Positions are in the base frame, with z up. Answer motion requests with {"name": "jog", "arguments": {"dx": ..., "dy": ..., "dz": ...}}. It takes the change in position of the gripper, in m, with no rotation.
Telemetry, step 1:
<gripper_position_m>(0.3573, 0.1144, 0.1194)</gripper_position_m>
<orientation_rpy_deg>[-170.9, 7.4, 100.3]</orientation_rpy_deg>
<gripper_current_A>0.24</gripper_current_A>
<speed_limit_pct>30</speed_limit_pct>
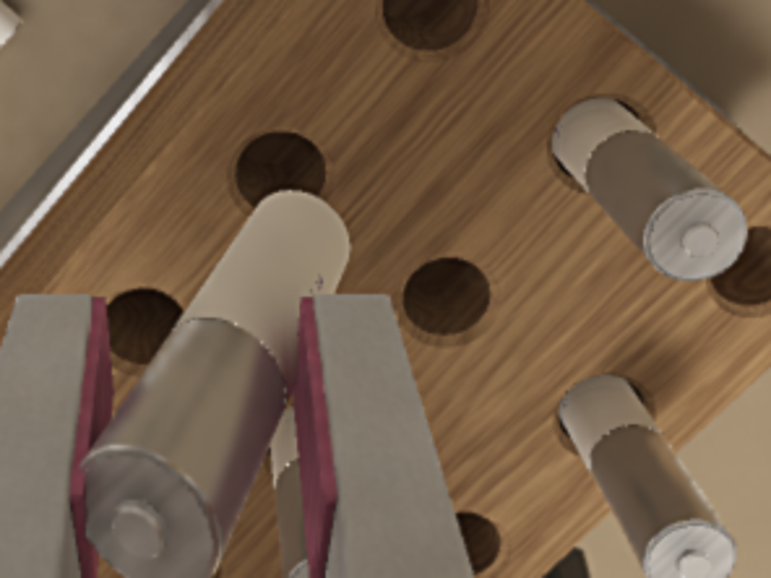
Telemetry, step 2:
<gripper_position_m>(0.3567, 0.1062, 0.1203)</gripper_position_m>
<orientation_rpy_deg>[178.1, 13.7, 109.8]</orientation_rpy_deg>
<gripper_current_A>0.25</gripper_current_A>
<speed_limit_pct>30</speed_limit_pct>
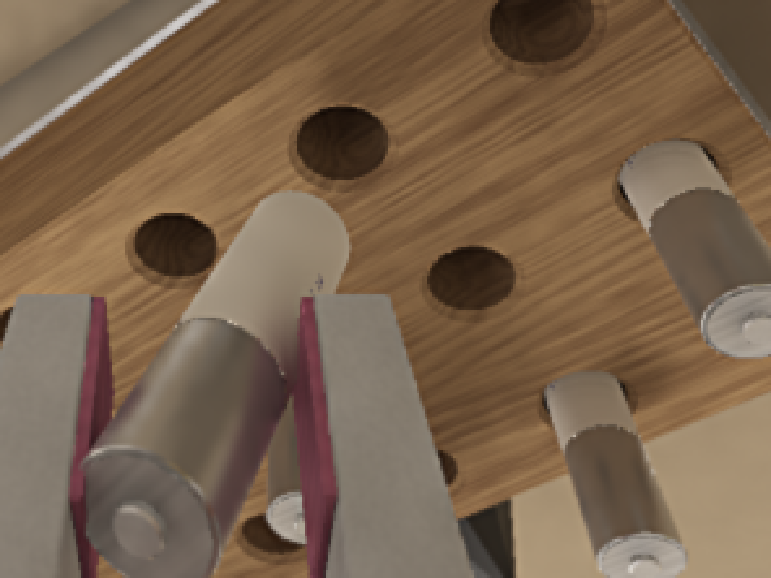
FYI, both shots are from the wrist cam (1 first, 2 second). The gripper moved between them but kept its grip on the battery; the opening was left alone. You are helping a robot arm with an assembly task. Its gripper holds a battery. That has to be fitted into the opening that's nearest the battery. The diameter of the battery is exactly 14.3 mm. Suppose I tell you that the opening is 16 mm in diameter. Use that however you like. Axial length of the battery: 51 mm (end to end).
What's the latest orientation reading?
[178.1, 13.7, 109.8]
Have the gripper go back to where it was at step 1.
{"name": "jog", "arguments": {"dx": 0.0006, "dy": 0.0082, "dz": -0.0009}}
